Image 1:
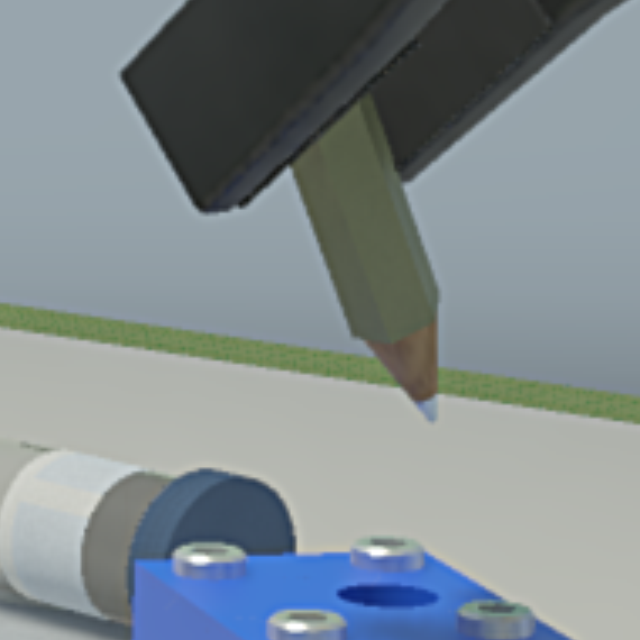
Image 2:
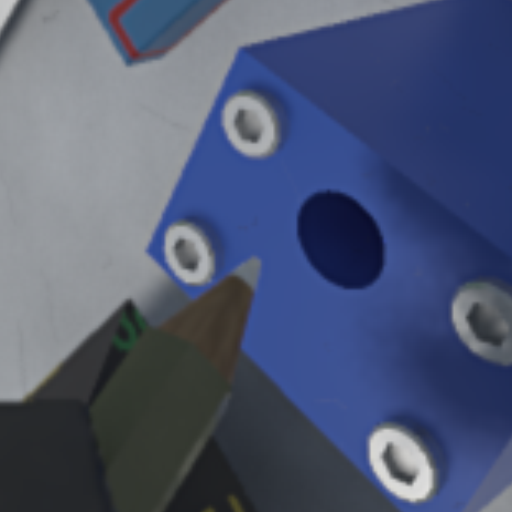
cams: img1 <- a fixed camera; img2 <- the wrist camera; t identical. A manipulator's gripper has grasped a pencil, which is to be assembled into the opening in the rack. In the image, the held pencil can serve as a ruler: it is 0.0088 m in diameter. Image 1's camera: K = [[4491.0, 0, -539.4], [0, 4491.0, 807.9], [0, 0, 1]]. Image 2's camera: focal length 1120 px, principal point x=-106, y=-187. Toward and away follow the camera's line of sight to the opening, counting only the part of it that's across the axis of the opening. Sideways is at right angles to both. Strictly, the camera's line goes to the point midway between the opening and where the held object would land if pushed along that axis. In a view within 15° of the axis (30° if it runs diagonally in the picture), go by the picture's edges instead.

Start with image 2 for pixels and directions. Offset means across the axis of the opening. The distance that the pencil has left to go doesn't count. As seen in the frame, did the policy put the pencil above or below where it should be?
Above

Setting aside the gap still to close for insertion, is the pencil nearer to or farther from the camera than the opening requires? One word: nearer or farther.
nearer

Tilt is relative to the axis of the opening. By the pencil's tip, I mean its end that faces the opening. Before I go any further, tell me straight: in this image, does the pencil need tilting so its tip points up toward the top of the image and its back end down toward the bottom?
No
